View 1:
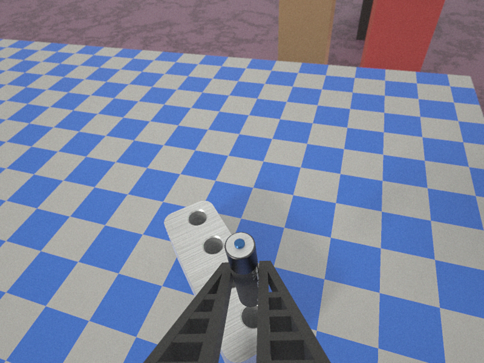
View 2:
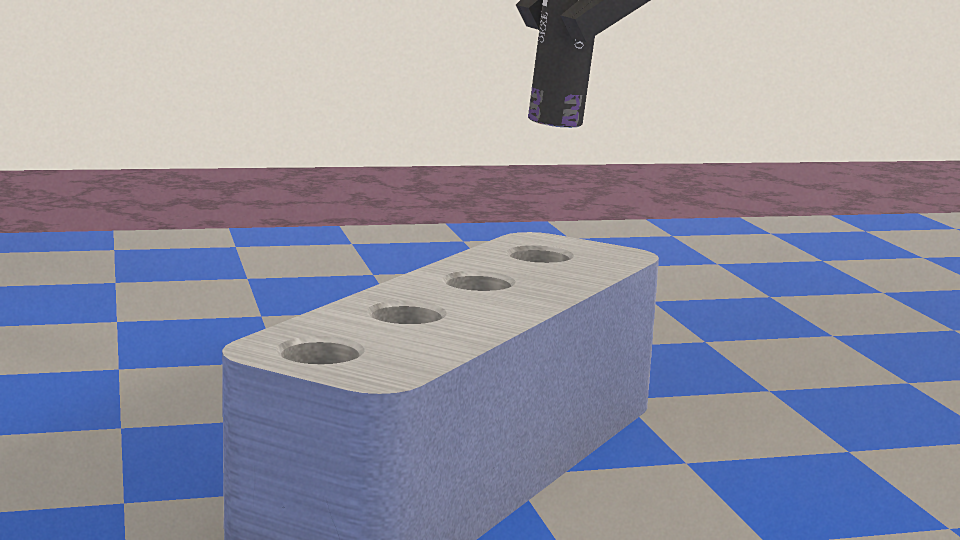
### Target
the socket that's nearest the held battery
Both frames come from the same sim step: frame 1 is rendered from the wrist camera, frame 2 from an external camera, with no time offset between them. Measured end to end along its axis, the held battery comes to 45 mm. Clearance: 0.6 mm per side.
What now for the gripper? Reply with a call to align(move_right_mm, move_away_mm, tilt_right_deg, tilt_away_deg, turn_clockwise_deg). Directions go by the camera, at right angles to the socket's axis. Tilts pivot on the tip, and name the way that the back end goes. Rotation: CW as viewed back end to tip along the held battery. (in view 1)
align(0.3, 1.6, 3, 3, 0)

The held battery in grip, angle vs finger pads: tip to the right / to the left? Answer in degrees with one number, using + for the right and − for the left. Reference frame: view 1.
0.3
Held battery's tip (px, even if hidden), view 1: (250, 295)
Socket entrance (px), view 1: (253, 315)
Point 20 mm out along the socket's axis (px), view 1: (251, 297)
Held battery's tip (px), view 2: (554, 122)
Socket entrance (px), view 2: (539, 253)
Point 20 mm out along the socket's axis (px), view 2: (545, 152)
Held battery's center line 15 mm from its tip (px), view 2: (565, 43)
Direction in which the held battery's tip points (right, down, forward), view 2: [-0.12, 0.96, 0.27]
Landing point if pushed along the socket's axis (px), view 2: (547, 253)
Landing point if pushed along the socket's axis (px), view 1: (252, 318)

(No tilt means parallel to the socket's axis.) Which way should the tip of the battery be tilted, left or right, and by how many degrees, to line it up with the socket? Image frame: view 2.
Right, 4.5 degrees

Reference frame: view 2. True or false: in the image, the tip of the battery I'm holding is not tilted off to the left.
False
